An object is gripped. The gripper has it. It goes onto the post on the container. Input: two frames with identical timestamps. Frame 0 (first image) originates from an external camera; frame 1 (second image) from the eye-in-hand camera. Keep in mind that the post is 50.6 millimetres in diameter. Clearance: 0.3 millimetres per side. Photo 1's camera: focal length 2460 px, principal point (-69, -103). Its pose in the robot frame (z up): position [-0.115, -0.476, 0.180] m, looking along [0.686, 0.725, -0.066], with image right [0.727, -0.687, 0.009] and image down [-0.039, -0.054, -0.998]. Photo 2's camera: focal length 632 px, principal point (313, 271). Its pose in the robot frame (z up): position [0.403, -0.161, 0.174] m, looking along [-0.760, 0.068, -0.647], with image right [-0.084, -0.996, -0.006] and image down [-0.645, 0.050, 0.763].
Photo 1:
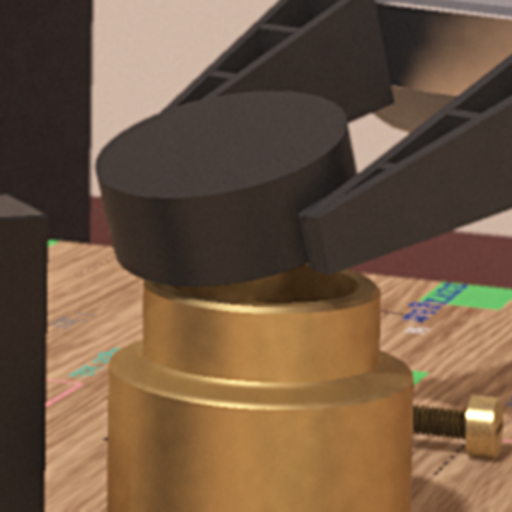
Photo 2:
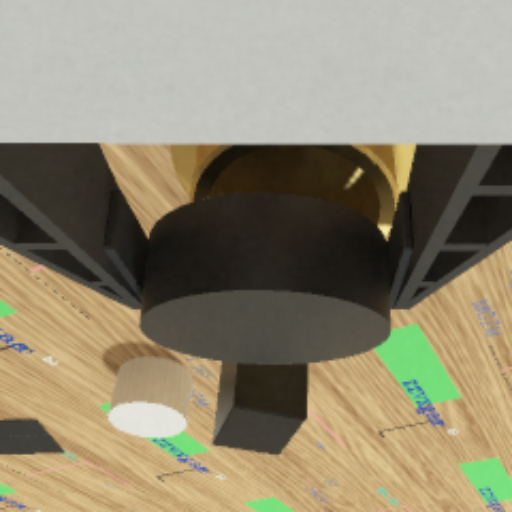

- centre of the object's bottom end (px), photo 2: (269, 250)
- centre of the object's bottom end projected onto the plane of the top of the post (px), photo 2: (271, 217)
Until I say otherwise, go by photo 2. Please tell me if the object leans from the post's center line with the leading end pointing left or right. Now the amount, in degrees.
left, 1°
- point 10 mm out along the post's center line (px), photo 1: (262, 235)
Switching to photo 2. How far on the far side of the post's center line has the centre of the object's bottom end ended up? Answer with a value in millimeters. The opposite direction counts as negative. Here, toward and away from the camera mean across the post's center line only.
+2
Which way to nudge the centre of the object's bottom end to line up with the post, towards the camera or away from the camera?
towards
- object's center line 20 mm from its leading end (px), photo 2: (266, 332)
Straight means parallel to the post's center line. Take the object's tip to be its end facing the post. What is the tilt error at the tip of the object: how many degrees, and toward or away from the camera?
18° toward the camera
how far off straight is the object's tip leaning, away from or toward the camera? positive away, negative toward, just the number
-18°
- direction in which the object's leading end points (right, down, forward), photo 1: [0.23, 0.94, 0.26]
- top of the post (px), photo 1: (261, 281)
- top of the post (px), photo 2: (294, 213)
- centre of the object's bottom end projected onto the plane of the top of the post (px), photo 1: (237, 277)
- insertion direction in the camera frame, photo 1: [-0.01, 1.00, 0.07]
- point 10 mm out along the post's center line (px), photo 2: (293, 243)
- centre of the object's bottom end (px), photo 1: (238, 228)
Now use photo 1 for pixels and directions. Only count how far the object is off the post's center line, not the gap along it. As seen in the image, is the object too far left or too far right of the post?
Too far left
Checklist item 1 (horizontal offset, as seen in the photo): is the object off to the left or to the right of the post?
Left
